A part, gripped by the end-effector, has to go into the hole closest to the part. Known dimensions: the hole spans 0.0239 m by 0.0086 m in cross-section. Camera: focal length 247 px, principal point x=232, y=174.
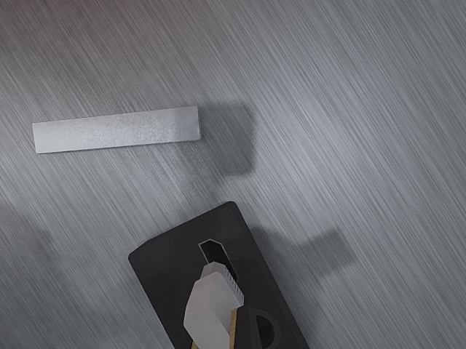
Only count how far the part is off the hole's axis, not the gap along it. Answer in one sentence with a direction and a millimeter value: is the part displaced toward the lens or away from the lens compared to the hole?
It is displaced 5 mm away from the lens.
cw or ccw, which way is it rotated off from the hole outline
ccw
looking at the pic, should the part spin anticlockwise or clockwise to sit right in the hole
clockwise
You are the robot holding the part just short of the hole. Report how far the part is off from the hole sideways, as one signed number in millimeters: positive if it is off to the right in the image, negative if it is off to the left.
+5 mm
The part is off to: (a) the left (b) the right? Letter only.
b
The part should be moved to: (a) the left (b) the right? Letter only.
a
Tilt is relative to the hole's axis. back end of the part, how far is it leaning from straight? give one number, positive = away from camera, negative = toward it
+5°
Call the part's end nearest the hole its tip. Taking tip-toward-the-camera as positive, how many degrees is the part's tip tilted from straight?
5 degrees
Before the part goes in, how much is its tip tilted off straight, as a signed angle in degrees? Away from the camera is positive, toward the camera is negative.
-5°
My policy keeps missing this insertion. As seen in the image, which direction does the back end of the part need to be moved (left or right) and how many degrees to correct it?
Left, 5 degrees
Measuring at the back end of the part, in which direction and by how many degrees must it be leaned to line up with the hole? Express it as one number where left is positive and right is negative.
+5°
